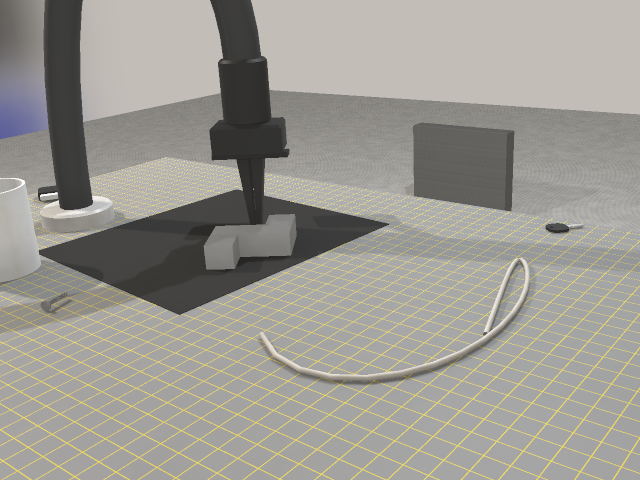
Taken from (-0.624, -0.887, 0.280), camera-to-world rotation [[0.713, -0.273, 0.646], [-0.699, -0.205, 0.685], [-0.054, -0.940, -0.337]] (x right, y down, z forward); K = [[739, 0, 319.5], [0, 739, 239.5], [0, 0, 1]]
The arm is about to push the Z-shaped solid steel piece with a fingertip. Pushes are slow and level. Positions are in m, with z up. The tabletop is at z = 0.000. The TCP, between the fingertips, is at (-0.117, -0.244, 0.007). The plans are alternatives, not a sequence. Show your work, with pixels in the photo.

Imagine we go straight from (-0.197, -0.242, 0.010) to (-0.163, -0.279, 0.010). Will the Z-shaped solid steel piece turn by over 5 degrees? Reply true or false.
Center of mass: (252, 240)
Path: (199, 245) to (244, 243)
The line of the push goes through the center of mass.
That leaves almost no lever to turn it.
Answer: false

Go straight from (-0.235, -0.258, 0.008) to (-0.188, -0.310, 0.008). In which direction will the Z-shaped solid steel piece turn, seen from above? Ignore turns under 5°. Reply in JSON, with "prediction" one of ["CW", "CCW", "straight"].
Center of mass: (252, 240)
Path: (179, 259) to (245, 257)
Looking along the push, its line passes 0.039 m right of the center of mass.
Pushing on the right turns it counterclockwise.
Answer: {"prediction": "CCW"}

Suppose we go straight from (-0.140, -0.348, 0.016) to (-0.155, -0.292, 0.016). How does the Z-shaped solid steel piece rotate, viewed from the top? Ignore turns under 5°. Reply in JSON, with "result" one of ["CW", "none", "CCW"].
Center of mass: (252, 240)
Path: (303, 245) to (257, 238)
Looking along the push, its line passes 0.001 m right of the center of mass.
The fingertip meets that side 63° from head-on, so it slides along it, and the force ends up right of the center of mass.
That turns it counterclockwise.
Answer: {"result": "CCW"}

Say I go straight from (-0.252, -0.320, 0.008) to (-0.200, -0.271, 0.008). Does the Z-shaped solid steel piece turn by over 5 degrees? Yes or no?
Center of mass: (252, 240)
Path: (201, 279) to (213, 253)
Looking along the push, its line passes 0.040 m left of the center of mass.
Pushing on the left turns it clockwise.
Answer: Yes

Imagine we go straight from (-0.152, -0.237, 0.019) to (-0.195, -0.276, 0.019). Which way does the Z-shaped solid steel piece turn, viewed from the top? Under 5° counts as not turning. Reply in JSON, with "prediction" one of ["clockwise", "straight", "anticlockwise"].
Center of mass: (252, 240)
Path: (228, 225) to (218, 243)
Looking along the push, its line passes 0.033 m right of the center of mass.
Pushing on the right turns it counterclockwise.
Answer: {"prediction": "anticlockwise"}

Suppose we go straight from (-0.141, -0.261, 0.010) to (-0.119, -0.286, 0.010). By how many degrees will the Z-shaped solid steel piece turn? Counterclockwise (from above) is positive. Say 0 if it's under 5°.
Center of mass: (252, 240)
Path: (249, 234) to (279, 233)
Looking along the push, its line passes 0.029 m left of the center of mass.
Pushing on the left turns it clockwise.
Answer: -13

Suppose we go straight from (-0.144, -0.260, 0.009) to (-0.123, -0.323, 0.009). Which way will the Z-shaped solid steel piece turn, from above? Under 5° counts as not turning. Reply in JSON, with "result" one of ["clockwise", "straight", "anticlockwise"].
Center of mass: (252, 240)
Path: (247, 236) to (299, 242)
Looking along the push, its line passes 0.021 m left of the center of mass.
Pushing on the left turns it clockwise.
Answer: {"result": "clockwise"}

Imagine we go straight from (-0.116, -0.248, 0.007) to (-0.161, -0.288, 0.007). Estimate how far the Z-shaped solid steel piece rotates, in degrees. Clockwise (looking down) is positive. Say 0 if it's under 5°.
Center of mass: (252, 240)
Path: (259, 228) to (252, 246)
Looking along the push, its line passes 0.001 m right of the center of mass.
That leaves almost no lever to turn it.
Answer: 0
